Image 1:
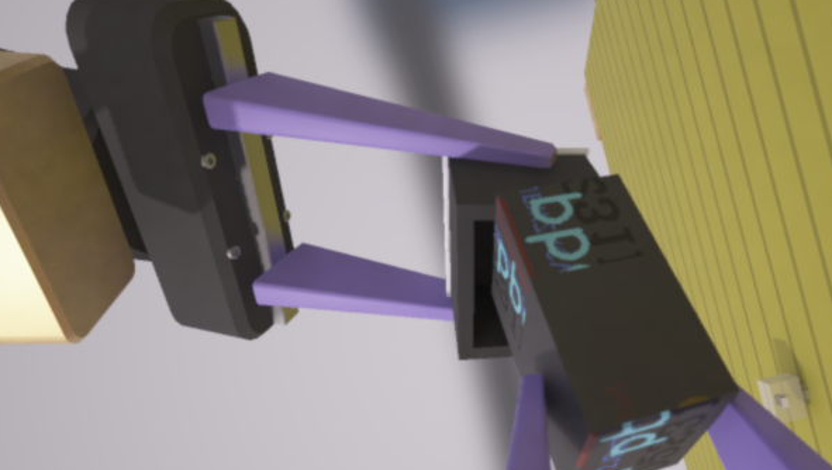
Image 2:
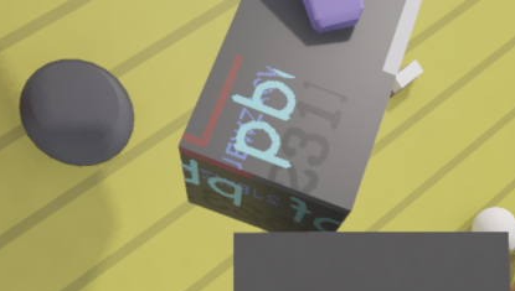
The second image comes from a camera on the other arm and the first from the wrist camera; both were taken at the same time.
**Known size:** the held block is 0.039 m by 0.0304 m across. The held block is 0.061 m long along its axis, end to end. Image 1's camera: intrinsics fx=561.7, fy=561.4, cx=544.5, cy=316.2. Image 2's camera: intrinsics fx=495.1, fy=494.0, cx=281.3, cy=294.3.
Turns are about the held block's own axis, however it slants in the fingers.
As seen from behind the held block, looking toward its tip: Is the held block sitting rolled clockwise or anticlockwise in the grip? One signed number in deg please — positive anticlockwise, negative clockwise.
-6
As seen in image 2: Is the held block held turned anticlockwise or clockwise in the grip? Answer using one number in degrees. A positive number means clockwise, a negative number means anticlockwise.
-6
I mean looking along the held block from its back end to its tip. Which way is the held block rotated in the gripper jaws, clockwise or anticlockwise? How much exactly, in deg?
6° clockwise
